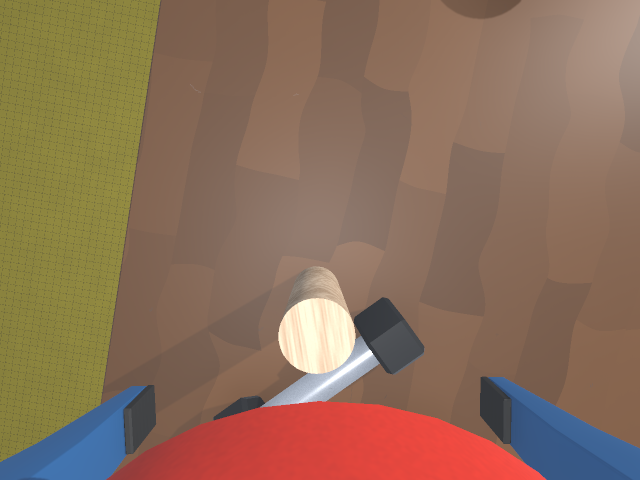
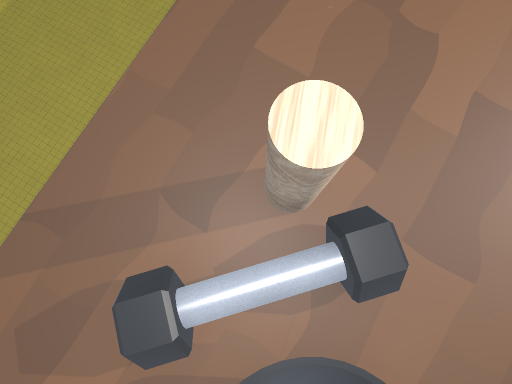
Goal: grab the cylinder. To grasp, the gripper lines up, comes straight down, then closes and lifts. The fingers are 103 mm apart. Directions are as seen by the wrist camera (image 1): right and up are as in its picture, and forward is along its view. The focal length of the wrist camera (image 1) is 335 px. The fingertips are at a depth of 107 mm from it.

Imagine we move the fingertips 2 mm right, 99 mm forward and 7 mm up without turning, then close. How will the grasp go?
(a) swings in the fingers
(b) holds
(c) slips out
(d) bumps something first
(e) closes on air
b

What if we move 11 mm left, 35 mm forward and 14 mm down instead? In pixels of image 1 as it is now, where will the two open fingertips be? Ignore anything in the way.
[171, 396] and [415, 389]

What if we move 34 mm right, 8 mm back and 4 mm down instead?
[260, 432] and [607, 423]

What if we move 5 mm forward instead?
[162, 397] and [472, 389]

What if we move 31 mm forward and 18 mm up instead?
[193, 322] and [443, 316]
